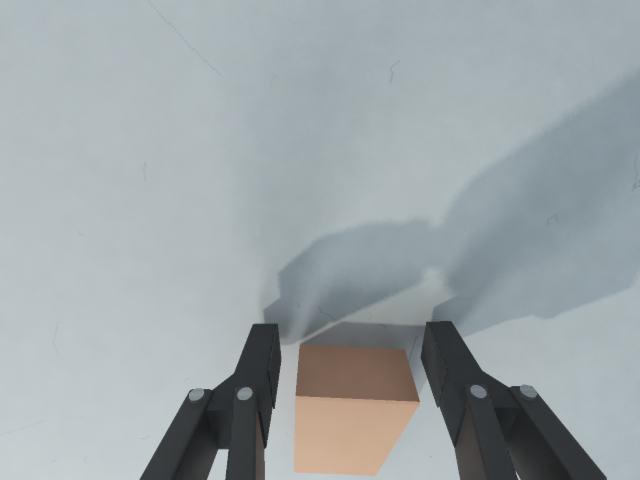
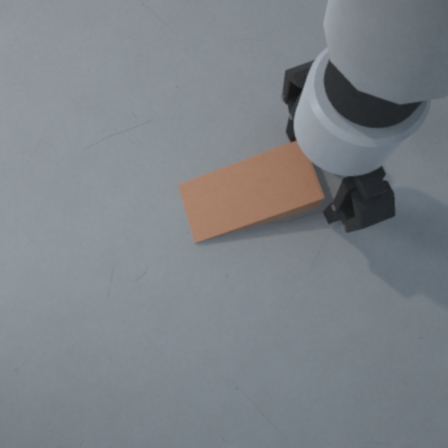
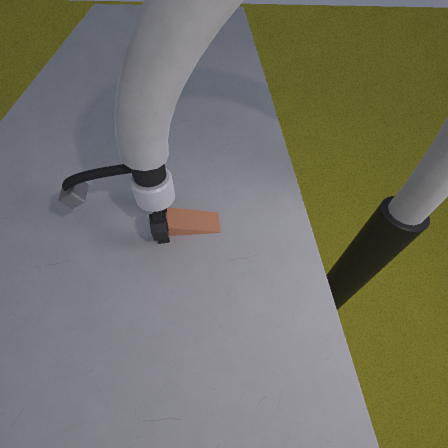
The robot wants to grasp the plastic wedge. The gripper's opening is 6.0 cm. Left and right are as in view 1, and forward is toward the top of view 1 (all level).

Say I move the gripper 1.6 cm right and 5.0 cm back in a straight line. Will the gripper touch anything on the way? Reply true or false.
true
